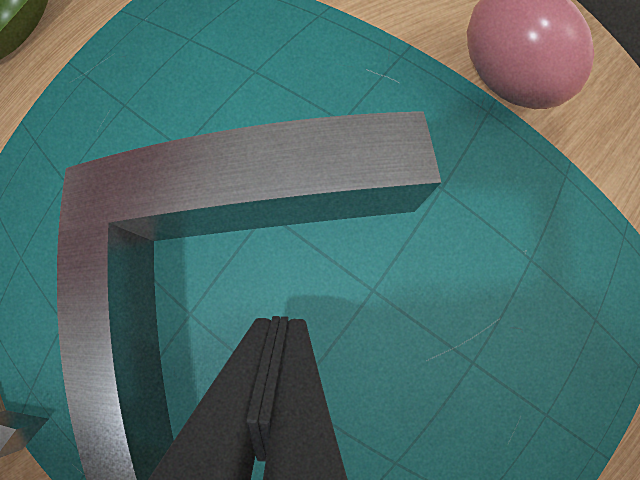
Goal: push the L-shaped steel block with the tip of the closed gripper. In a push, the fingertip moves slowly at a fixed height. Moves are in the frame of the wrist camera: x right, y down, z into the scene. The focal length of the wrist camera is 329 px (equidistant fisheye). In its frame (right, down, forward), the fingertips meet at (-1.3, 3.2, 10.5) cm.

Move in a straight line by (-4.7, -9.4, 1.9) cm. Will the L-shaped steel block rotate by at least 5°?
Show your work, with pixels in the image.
The push goes from (282, 337) to (181, 98).
In the image, it goes mostly up.
The center of mass is at (176, 261). Projected to the push's height, it's at (181, 262).
The push's line passes right of the center of mass.
Pushing up, right of the center of mass, turns it counterclockwise.
Answer: Yes.
